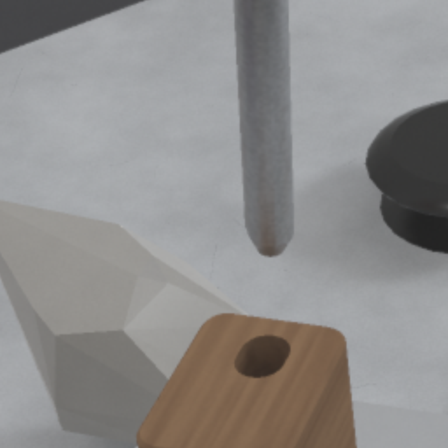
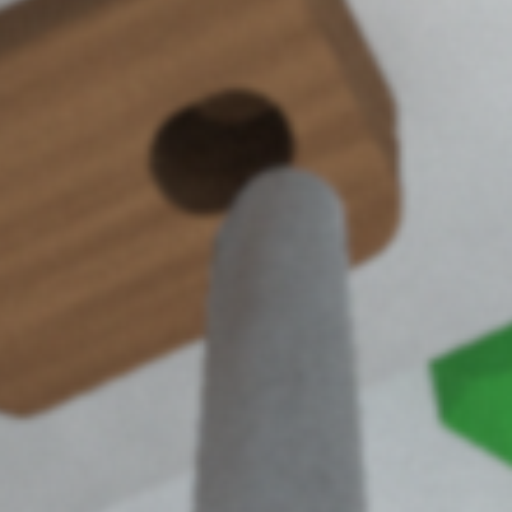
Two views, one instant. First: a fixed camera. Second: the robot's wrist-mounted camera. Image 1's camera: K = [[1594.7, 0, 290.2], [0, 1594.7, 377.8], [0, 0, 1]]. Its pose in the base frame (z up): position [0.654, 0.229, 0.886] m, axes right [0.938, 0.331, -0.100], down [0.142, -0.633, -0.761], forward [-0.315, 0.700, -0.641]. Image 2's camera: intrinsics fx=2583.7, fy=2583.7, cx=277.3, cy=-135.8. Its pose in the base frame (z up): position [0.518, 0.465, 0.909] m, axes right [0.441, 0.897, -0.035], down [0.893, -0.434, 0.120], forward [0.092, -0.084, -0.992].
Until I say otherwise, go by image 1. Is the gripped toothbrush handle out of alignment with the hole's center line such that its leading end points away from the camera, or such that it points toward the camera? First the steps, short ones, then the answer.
If it were straight, the gripped toothbrush handle would be seen about 55° from end-on
It's seen about 53° from end-on
Its rear end leans 55 - 53 = 2° toward the camera, so its leading end points away from the camera
Answer: Away
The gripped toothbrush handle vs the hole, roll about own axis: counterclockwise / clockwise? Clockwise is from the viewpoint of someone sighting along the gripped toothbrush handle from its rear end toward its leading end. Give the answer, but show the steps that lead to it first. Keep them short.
Across its leading end, its midline runs from (256, 247) to (283, 243)
Matched to the hole, that would run from (257, 243) to (283, 248)
So it's rolled about 32° counterclockwise
Answer: Counterclockwise
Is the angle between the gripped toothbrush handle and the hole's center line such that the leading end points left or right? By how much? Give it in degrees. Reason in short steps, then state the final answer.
Leading end at (270, 245)
30 mm back along its center line: (264, 98)
If it were straight, that would be at (250, 96)
The difference has a component of 13.7 px right
At about 6.13 px/mm, that's 13.7 / 6.13 = 2.2 mm
Its rear end leans asin(2.2 / 30) = 4° that way, so its leading end points left
Answer: Left, 4°
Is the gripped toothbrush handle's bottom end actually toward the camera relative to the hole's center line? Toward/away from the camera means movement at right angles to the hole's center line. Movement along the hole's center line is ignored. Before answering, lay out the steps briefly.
Image 1: leading end at (270, 245), hole at (262, 356)
Image 2: leading end at (277, 219), hole at (221, 152)
Let g be the gap along the axis, d the offset away from image 1's camera, and s the offset to the right in image 1
s ≈ 4.1 mm
In image 1 it looks 19.0 mm out along the axis: 0.78 g + 0.63 d - 0.01 s = 19.0
In image 2 it looks 3.8 mm out along the axis: 0.24 g - 0.88 d + 0.42 s = 3.8
Solving: g = 21.6 mm, d = 3.5 mm
Answer: No
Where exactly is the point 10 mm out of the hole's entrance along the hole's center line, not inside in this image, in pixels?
(256, 313)
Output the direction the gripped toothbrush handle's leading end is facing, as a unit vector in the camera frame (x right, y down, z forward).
[0.02, 0.75, 0.67]
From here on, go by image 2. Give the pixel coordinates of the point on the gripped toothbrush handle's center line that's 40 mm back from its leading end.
(277, 447)
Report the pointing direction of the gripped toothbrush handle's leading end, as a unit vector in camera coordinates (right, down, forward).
[0.00, -0.19, 0.98]
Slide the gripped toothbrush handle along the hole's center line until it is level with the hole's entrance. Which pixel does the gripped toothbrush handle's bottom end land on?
(287, 151)
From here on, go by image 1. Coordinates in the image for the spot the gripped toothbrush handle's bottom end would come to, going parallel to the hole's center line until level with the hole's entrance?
(282, 341)
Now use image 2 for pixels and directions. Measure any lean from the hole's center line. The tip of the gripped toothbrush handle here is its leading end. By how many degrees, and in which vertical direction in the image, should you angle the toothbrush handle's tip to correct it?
4° down
